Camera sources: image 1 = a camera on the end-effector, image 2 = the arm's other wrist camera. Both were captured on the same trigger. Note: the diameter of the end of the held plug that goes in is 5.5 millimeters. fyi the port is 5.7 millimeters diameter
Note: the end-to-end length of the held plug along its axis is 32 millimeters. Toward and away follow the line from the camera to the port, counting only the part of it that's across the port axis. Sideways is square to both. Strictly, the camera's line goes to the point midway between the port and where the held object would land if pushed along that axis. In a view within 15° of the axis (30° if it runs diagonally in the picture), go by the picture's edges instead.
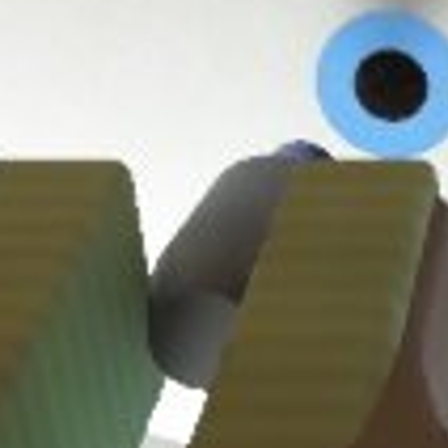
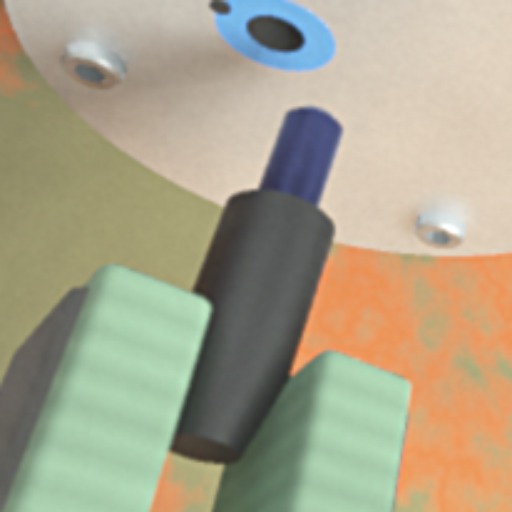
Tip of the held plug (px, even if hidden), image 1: (304, 173)
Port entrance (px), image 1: (391, 85)
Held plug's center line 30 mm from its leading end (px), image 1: (209, 329)
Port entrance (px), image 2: (275, 33)
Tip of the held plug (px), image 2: (316, 118)
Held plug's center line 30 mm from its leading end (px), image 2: (208, 426)
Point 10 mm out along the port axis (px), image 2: (243, 116)
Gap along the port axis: 9.3 mm
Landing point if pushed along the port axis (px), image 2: (342, 41)
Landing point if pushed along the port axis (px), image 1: (326, 136)

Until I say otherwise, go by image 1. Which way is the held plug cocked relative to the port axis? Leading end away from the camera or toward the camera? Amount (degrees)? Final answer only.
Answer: 0 degrees

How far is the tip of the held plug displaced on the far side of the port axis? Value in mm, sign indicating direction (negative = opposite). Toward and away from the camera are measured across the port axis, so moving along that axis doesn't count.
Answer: 6.2

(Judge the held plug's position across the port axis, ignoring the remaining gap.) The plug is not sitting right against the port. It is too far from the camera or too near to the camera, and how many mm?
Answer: Too far from the camera, by 6.2 mm.

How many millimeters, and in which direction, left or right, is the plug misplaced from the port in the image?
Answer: 2.3 mm, left

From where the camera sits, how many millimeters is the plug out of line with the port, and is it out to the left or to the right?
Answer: 2.3 mm, to the left

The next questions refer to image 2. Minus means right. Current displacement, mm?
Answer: -6.1 mm

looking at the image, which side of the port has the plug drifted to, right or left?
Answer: right
